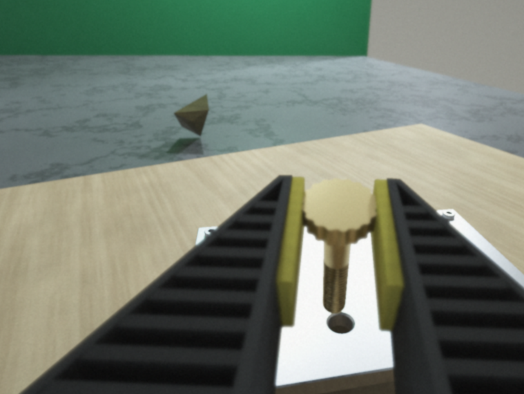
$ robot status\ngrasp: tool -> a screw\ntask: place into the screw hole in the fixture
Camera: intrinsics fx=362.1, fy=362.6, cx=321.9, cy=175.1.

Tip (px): (333, 303)
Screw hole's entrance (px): (340, 322)
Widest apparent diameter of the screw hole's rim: 26 px
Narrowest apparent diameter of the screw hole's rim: 19 px
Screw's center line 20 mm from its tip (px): (336, 249)
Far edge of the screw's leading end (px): (334, 293)
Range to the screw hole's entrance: 10.7 cm
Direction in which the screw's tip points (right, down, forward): [-0.01, 0.78, 0.62]
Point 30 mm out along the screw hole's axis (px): (347, 228)
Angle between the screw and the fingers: 90.0 degrees
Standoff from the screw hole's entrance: 12 mm
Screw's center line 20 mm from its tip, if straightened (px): (338, 233)
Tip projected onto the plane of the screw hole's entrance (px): (331, 340)
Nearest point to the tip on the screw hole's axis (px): (343, 286)

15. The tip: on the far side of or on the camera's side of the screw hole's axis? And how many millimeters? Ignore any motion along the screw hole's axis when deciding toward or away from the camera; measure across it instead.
Camera's side, 6 mm

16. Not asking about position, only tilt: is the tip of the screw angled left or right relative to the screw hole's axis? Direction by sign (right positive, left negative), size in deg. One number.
0.0

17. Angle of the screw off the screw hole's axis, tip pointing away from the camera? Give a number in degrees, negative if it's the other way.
+15.2

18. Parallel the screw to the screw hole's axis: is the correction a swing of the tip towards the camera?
Yes
